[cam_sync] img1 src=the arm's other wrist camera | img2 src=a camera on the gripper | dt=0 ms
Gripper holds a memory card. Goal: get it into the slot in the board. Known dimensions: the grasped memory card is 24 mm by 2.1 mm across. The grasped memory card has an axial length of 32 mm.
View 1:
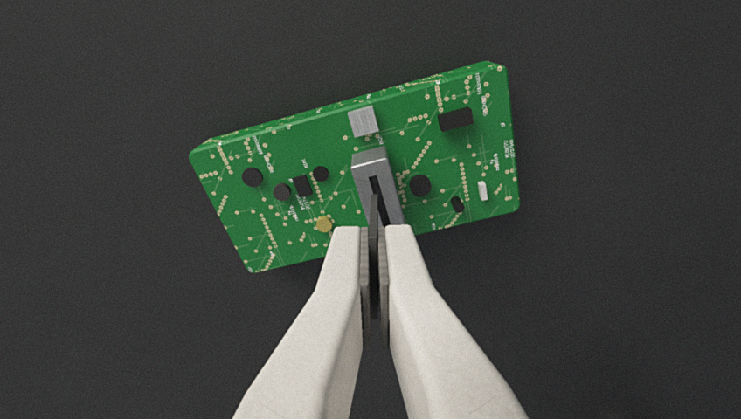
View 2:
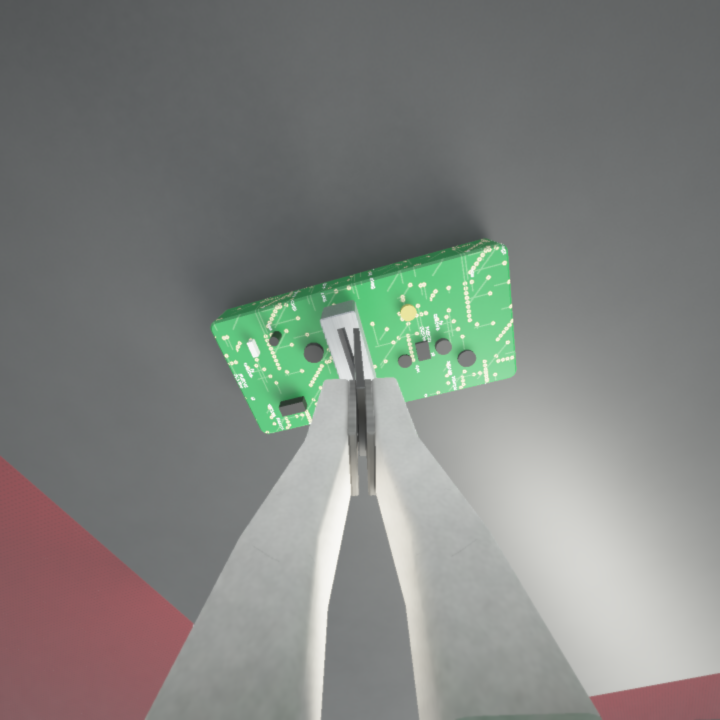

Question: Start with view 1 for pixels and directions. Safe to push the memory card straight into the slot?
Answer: Not yet. Swing the memory card's back end 6.0° away from the camera, pivoting on its leading end. Roll it 13.7° counterclockwise, as seen from its back end. Move the memory card 3 mm right and 3 mm toward the camera. Then push it straight in.
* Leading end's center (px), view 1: [375, 228]
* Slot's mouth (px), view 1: [381, 208]
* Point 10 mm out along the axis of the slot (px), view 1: [383, 222]
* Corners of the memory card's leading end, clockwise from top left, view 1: [371, 194], [377, 194], [379, 260], [373, 260]
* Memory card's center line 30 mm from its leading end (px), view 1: [373, 276]
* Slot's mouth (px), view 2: [350, 358]
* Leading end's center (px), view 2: [357, 359]
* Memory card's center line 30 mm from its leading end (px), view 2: [361, 419]
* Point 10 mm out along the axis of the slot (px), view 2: [350, 371]
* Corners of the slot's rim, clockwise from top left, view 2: [336, 329], [344, 327], [363, 386], [355, 387]
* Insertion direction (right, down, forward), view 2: [-0.01, -0.44, 0.90]
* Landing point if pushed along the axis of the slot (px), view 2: [357, 349]
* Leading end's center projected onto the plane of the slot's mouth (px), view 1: [374, 217]
